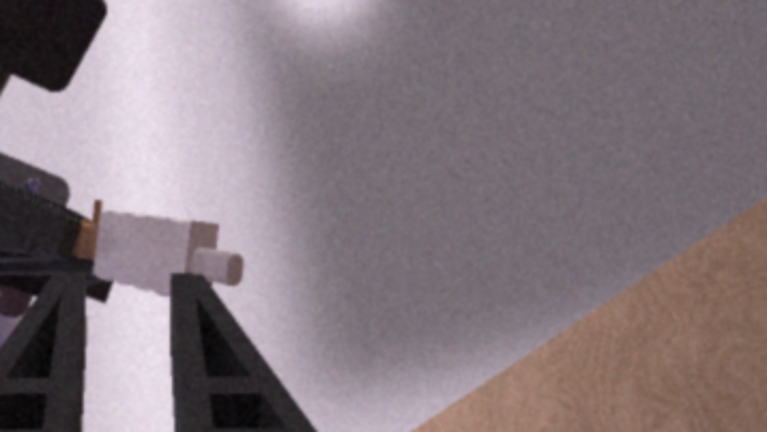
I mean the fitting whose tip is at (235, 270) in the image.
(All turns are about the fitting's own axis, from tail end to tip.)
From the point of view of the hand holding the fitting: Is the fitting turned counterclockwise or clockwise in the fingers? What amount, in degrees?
Clockwise, 14 deg
